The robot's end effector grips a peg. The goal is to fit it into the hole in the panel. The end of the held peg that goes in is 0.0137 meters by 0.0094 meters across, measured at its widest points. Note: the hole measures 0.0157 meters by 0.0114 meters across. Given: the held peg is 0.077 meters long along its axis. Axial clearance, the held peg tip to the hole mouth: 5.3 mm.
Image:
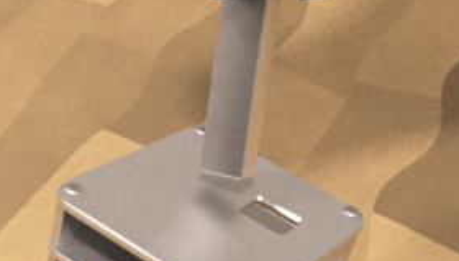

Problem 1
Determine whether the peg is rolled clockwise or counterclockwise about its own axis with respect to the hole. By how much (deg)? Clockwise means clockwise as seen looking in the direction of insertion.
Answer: 5° counterclockwise

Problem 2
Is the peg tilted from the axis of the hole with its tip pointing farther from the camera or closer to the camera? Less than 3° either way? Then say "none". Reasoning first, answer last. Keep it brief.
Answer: If it were straight, the peg would be seen about 61° from end-on
It's seen about 81° from end-on
Its rear end leans 81 - 61 = 20° farther from the camera, so its tip points closer to the camera
Final answer: Closer

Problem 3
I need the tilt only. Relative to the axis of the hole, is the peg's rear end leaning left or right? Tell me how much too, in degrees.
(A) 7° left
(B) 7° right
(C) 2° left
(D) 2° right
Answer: A

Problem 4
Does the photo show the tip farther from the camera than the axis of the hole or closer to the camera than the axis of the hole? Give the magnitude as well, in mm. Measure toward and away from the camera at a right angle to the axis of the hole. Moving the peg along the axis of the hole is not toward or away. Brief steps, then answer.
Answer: Tip at (226, 174), hole at (269, 214)
Gap along the axis ≈ 5.3 mm
Pushed straight in, it lands at (222, 190)
Its miss has a component of 11.0 px farther from the camera
Scale that way ≈ 1.75 px/mm
Offset = 11.0 / 1.75 = 6.3 mm
Final answer: 6.3 mm farther

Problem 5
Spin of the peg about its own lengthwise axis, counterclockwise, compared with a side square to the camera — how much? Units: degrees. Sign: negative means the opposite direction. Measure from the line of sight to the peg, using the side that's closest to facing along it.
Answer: -25

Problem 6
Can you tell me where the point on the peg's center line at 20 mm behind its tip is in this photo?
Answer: (236, 106)

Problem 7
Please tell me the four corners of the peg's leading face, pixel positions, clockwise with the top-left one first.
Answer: (201, 171), (213, 169), (252, 177), (240, 180)

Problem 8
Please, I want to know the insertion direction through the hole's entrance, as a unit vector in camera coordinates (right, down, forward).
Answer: [-0.22, 0.82, 0.54]

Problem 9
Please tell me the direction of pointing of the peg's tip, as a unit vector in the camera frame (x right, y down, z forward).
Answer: [-0.14, 0.97, 0.21]
